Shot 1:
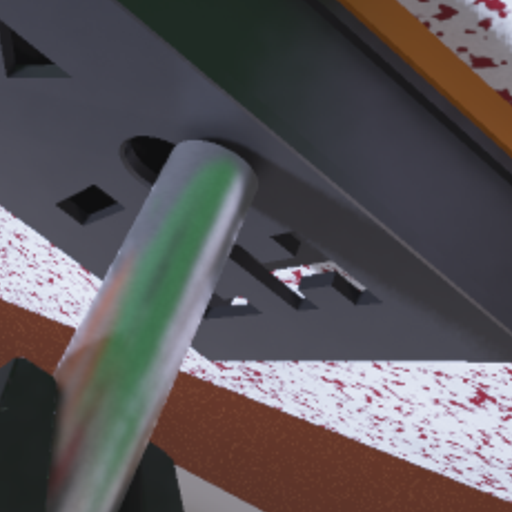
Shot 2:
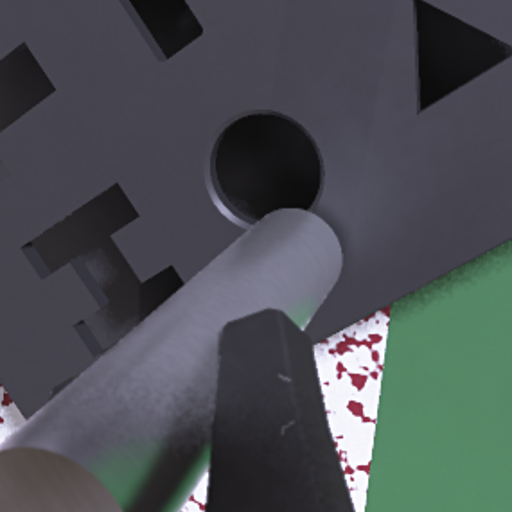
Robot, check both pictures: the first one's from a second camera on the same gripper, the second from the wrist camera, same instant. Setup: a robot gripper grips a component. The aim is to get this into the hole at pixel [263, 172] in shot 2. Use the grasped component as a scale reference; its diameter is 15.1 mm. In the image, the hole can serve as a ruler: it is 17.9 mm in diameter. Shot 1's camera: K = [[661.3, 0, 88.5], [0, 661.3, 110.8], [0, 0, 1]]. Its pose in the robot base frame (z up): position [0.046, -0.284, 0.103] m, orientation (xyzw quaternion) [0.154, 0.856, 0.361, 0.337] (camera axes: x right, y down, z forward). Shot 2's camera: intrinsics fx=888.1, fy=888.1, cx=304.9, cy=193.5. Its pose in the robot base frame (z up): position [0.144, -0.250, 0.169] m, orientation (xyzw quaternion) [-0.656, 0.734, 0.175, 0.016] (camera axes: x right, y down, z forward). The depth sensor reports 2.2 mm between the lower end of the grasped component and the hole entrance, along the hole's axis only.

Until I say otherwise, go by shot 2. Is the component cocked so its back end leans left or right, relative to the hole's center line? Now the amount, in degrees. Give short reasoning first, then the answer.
Tip at (293, 256)
50 mm back along its center line: (159, 406)
If it were straight, that would be at (160, 408)
The difference has a component of 1.0 px left
At about 9.41 px/mm, that's 1.0 / 9.41 = 0.1 mm
Its back end leans asin(0.1 / 50) = 0° that way
Answer: 0°
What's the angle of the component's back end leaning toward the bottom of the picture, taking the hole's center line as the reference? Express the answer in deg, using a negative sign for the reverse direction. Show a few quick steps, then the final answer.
Tip at (293, 256)
50 mm back along its center line: (159, 406)
If it were straight, that would be at (160, 408)
The difference has a component of 1.2 px toward the top of the picture
At about 9.17 px/mm, that's 1.2 / 9.17 = 0.1 mm
Its back end leans asin(0.1 / 50) = 0° that way
Answer: 0
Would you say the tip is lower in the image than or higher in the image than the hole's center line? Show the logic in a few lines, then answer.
Tip at (293, 256), hole at (263, 172)
Gap along the axis ≈ 2.2 mm
Pushed straight in, it lands at (297, 251)
Its miss has a component of 77.2 px toward the bottom of the picture
Scale that way ≈ 6.28 px/mm
Offset = 77.2 / 6.28 = 12.3 mm
Answer: Lower
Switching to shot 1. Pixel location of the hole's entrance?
(166, 171)
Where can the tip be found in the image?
(214, 170)
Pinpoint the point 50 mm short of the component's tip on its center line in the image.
(69, 470)
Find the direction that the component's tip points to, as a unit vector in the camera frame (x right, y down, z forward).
[0.47, -0.72, 0.51]
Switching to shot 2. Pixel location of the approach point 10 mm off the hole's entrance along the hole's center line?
(242, 187)
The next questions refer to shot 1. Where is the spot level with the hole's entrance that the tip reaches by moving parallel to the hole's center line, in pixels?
(218, 160)
